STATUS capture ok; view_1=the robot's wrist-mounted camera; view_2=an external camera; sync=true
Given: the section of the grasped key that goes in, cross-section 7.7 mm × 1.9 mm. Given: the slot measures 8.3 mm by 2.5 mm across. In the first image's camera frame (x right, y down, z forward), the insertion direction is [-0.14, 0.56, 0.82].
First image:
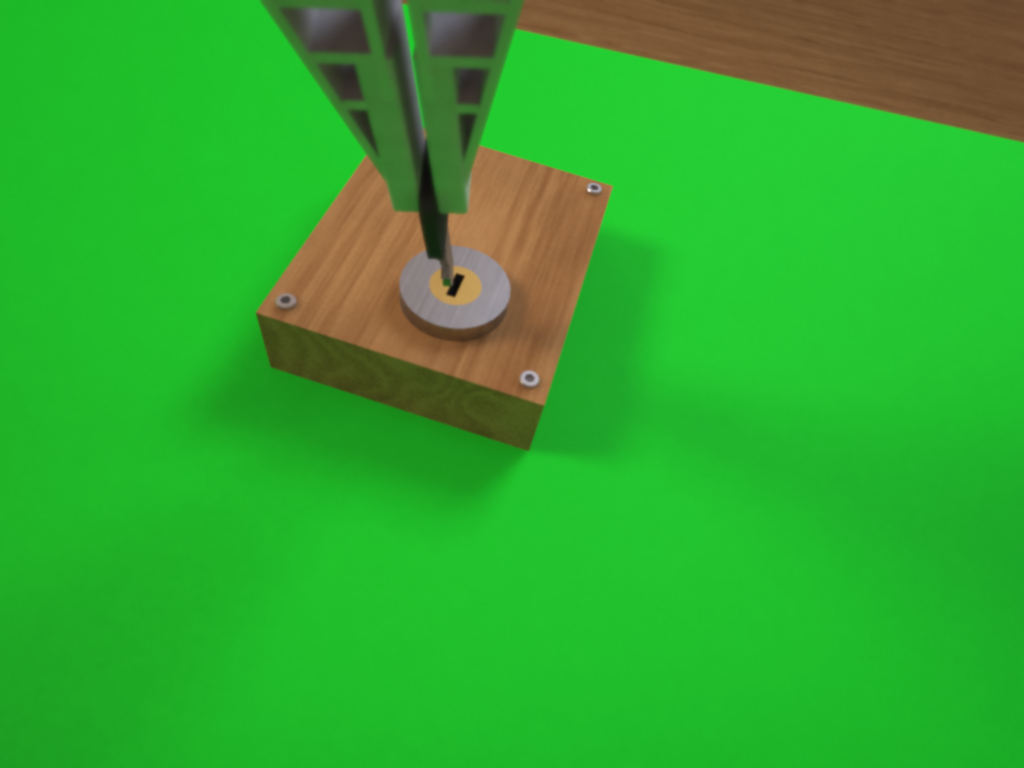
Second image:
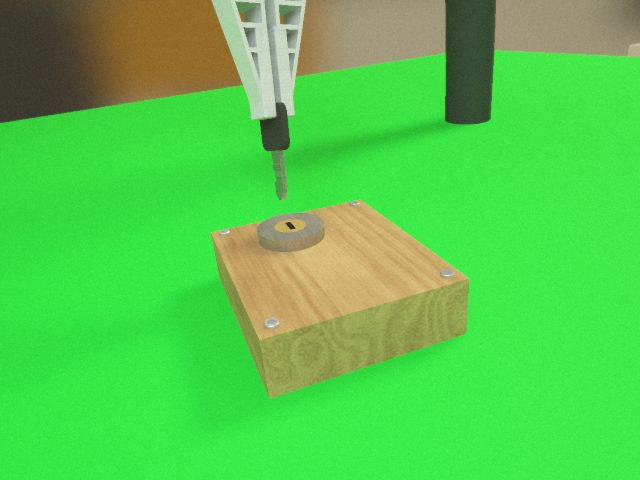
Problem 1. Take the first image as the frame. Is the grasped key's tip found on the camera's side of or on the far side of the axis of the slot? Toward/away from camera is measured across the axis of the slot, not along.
camera's side

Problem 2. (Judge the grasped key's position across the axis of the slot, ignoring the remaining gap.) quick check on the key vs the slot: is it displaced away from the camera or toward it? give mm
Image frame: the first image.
toward the camera, 8 mm

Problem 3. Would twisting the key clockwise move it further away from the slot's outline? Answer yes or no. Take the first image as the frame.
No

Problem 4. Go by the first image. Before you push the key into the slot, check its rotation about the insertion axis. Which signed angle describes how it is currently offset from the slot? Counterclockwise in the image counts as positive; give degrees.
+14°

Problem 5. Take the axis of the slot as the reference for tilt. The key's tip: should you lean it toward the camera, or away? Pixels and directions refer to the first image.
toward

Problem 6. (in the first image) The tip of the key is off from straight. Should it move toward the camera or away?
toward

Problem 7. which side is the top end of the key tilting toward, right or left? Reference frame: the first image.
left

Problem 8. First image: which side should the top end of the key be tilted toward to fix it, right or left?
right
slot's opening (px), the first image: (455, 285)
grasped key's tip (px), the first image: (449, 280)
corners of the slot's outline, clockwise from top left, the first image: (456, 273), (465, 275), (454, 297), (445, 294)
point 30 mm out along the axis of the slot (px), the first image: (464, 194)
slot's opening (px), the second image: (290, 225)
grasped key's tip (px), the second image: (281, 199)
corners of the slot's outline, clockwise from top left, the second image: (284, 223), (290, 221), (296, 228), (290, 229)
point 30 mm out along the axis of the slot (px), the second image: (282, 158)
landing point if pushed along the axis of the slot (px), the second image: (284, 219)
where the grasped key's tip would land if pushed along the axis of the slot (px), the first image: (446, 306)

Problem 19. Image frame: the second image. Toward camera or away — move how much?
7 mm toward the camera.
